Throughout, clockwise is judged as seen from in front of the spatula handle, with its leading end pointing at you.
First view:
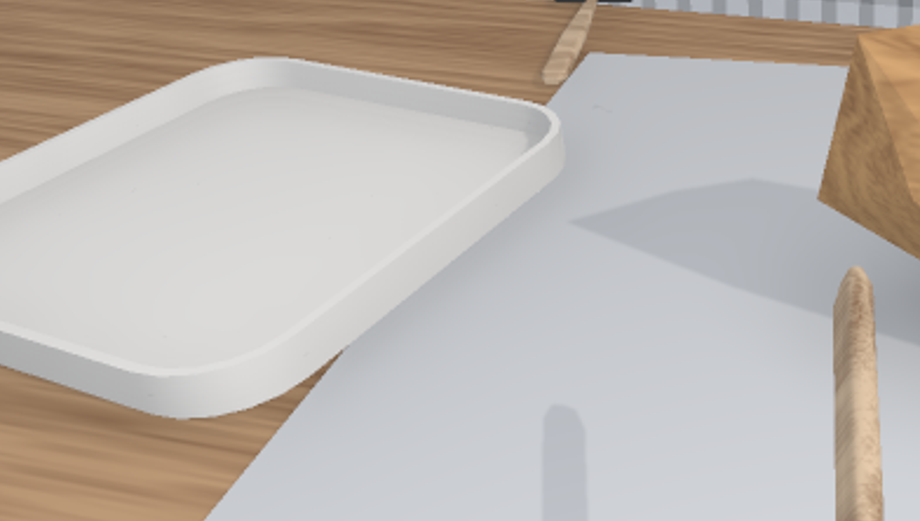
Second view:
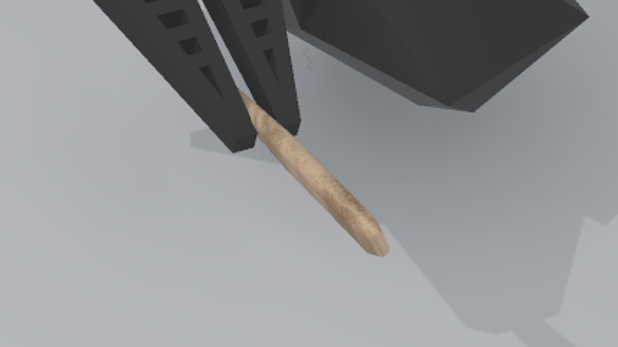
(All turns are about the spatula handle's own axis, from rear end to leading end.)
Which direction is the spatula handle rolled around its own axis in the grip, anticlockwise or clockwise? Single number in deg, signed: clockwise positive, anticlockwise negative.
-20

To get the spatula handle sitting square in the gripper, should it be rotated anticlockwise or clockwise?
clockwise
